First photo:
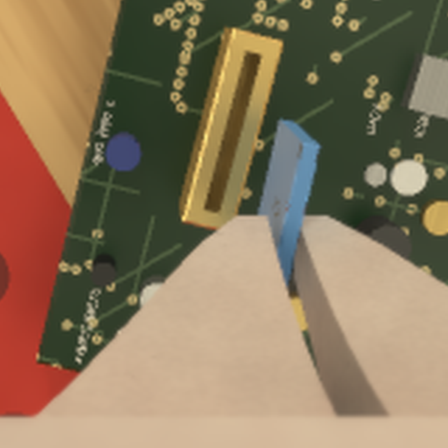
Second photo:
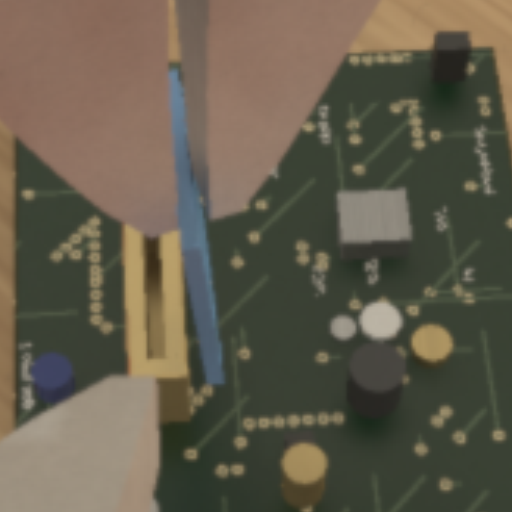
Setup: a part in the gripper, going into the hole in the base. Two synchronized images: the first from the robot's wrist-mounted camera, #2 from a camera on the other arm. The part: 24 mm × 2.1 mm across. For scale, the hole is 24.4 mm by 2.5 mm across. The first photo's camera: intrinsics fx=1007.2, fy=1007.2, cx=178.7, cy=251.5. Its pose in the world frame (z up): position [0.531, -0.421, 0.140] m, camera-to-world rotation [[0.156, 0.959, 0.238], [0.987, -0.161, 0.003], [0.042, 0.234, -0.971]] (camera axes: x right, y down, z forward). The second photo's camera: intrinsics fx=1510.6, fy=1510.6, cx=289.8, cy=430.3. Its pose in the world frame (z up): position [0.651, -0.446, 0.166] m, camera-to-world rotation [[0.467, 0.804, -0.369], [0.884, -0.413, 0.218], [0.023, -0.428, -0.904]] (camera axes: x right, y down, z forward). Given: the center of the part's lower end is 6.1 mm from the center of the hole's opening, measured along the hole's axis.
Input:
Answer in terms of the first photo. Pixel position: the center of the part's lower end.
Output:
[268, 201]
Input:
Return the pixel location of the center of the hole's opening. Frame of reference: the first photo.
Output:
[232, 133]
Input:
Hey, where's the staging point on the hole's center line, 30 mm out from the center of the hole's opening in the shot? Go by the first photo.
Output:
[255, 163]
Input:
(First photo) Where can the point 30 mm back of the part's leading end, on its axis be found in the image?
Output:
[286, 243]
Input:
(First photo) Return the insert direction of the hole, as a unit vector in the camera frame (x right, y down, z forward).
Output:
[-0.04, -0.23, 0.97]
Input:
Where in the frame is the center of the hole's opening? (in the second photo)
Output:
[153, 279]
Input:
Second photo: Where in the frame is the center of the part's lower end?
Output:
[206, 303]
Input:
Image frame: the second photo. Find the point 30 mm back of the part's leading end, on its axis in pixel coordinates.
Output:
[181, 166]
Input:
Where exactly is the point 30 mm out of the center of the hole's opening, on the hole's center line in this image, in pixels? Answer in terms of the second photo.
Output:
[137, 146]
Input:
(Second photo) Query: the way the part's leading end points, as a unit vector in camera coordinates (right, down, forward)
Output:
[0.04, 0.43, 0.90]
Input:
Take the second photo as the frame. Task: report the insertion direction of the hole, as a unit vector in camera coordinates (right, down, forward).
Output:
[-0.02, 0.43, 0.90]
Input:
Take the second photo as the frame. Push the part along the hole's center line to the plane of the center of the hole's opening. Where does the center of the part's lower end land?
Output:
[207, 326]
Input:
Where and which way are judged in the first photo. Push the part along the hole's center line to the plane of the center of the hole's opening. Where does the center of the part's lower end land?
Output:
[263, 194]
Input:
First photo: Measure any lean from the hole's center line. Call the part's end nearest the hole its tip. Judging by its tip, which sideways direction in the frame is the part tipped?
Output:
Right
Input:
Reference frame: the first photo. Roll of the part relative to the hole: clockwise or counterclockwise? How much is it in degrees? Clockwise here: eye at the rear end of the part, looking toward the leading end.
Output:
Counterclockwise, 3 degrees
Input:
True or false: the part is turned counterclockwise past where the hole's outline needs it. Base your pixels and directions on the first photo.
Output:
True
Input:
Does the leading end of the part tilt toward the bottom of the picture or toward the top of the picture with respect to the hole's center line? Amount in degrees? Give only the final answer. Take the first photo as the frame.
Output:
Down, 1 degree
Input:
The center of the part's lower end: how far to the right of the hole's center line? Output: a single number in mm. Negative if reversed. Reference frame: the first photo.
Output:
4.8
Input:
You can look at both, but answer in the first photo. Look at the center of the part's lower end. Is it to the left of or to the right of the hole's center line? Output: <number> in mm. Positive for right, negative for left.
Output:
4.8
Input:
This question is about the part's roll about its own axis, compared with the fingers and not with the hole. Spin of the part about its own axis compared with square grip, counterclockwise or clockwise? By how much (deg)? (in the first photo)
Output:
Clockwise, 11 degrees
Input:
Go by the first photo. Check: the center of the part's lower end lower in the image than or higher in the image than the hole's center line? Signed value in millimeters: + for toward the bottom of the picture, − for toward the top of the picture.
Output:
9.1
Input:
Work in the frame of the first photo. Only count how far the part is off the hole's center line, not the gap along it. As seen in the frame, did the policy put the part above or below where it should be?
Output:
Below
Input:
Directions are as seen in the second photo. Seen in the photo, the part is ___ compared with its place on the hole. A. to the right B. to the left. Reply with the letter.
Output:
A
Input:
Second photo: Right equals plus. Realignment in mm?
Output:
-6.7 mm
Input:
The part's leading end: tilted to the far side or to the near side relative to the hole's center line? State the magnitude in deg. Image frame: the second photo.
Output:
0 degrees
